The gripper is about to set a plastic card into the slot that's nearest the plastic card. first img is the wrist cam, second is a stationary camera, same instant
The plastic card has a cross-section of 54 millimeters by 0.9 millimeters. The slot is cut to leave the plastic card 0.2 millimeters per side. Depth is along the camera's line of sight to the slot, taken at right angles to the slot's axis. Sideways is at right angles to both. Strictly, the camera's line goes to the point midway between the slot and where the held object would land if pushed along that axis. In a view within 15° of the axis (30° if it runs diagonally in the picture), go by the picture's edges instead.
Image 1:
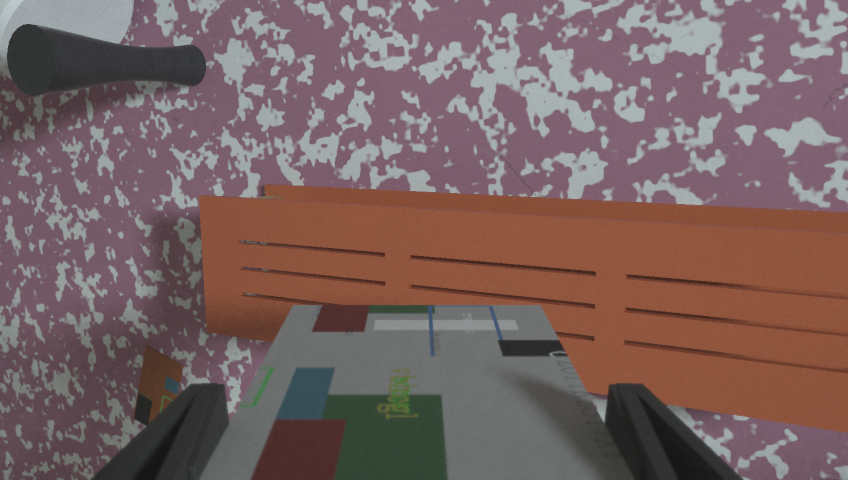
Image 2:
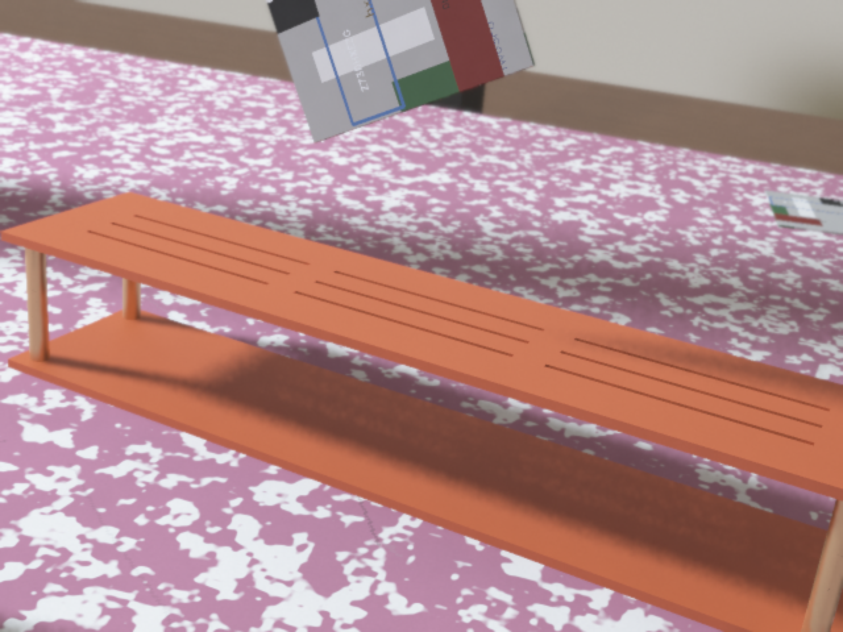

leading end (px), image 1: [416, 306]
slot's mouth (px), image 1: [496, 265]
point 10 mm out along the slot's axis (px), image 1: [482, 272]
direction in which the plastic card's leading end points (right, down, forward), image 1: [0.00, -0.19, 0.98]
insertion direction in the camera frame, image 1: [0.46, -0.16, 0.88]
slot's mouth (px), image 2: [399, 322]
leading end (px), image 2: [418, 107]
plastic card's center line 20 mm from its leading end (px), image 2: [386, 10]
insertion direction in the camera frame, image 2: [-0.09, 0.92, 0.38]
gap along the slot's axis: 47.4 mm
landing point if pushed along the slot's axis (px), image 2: [398, 322]
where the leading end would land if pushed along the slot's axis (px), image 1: [496, 265]
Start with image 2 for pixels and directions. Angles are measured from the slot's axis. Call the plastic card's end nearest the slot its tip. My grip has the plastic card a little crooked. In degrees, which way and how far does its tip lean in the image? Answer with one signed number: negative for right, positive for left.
-23°
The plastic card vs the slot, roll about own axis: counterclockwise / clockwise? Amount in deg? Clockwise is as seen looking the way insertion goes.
clockwise, 1°
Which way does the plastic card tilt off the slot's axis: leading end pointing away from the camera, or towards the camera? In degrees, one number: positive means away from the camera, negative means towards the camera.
-14
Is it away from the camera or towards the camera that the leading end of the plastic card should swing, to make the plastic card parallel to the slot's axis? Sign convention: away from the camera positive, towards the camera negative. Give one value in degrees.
14
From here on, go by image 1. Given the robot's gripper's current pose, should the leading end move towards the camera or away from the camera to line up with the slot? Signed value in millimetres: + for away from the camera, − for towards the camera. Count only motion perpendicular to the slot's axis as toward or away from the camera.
0.1
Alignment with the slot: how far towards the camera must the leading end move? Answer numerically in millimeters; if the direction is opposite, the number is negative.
-0.1
